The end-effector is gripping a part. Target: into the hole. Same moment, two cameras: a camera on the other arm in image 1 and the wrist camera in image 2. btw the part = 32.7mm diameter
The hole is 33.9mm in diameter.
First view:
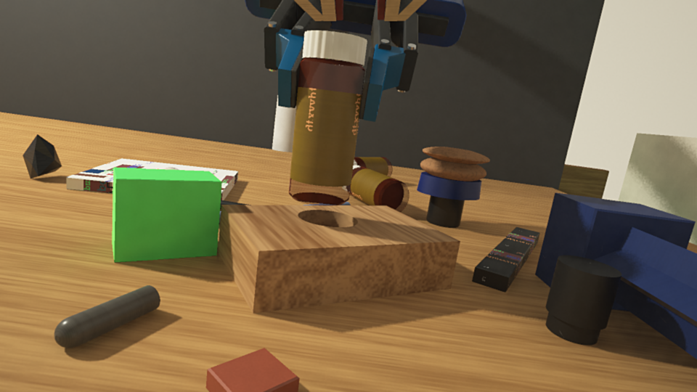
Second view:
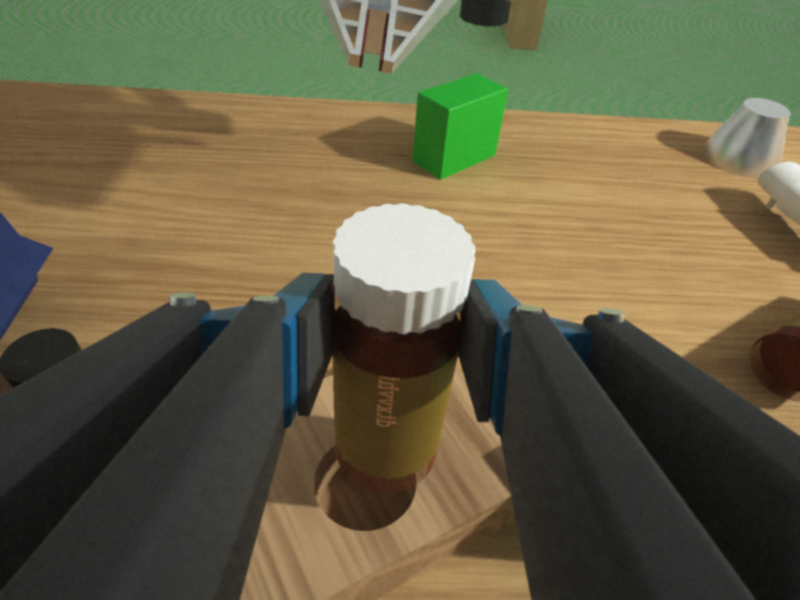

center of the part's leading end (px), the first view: (318, 198)
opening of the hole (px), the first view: (328, 218)
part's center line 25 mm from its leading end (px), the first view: (323, 153)
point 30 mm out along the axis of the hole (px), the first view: (334, 165)
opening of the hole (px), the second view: (365, 480)
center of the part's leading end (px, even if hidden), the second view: (386, 448)
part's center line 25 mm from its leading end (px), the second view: (390, 402)
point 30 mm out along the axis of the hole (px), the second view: (366, 431)
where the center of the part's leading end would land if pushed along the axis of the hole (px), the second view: (384, 465)
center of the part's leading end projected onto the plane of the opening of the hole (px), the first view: (316, 219)
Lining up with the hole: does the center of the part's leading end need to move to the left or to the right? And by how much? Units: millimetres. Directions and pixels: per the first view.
6.5 mm right
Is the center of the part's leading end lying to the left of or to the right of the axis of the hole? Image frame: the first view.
left
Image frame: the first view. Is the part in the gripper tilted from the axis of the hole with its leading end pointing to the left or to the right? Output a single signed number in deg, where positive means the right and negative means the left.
0.8
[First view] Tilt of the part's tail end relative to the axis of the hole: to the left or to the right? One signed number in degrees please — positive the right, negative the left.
-0.8
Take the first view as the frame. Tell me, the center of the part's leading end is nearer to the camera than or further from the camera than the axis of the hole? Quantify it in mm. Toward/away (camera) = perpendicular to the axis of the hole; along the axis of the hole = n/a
5.2 mm nearer
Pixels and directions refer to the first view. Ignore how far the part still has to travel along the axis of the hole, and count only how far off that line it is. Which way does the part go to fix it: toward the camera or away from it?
Away from the camera, 5.2 mm.
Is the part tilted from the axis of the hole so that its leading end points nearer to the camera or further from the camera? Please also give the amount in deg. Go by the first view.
1.2° further
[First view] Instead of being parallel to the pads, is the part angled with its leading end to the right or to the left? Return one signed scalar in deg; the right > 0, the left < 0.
2.2
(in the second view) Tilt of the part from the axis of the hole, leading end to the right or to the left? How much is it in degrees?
0.8° left
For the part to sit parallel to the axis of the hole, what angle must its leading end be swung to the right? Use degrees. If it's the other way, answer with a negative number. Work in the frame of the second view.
0.8
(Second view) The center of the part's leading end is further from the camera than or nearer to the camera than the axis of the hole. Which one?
further
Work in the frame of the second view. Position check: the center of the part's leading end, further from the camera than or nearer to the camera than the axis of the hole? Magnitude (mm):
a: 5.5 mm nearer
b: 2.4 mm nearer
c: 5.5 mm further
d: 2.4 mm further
c
